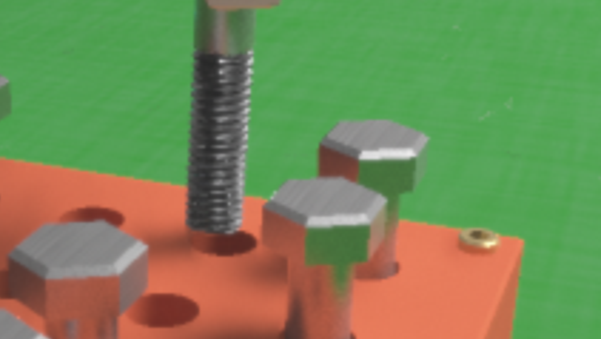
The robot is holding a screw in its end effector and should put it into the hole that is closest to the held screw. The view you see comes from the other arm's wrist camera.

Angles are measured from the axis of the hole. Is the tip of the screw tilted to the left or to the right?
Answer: The tip is tilted to the left.
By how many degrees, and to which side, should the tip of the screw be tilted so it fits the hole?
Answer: 2° to the right
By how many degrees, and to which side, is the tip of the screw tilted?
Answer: 2° to the left
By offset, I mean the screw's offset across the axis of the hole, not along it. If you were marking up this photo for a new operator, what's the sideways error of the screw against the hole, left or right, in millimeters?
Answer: Left, 1.5 mm
